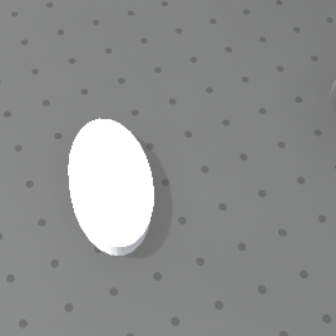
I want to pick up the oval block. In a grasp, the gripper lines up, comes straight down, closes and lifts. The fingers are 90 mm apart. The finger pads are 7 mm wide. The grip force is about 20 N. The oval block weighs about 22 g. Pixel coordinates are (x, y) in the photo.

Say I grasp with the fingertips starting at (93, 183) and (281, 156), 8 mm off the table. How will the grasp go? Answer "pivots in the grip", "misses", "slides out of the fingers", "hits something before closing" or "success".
hits something before closing
